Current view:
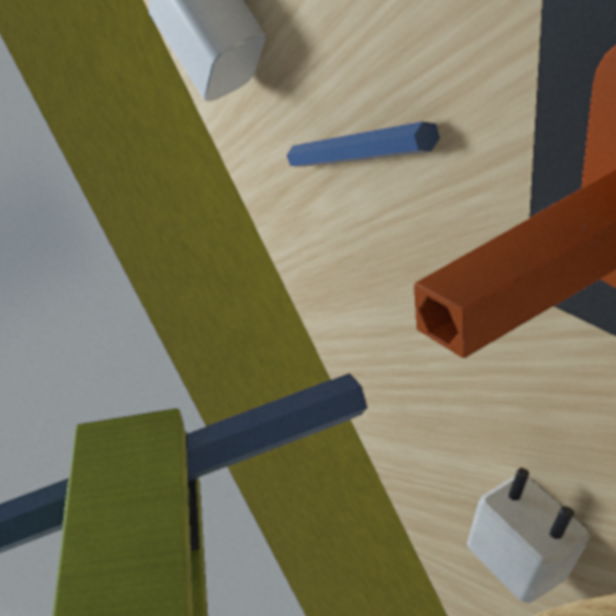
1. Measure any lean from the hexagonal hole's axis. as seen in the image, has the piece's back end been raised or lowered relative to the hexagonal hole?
it's been raised.

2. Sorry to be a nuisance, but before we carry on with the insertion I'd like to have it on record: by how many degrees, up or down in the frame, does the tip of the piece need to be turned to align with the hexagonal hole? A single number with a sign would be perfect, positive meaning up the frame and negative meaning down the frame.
+9°

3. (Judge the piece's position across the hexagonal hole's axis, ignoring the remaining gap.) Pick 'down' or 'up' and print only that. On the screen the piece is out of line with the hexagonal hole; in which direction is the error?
down

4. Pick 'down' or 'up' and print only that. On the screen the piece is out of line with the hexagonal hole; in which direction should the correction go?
up

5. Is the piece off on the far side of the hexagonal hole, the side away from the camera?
Yes

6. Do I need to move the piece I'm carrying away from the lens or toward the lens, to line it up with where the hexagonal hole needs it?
I need to move it toward the lens.

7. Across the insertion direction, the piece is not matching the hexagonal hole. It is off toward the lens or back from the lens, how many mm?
Back from the lens, 9.5 mm.
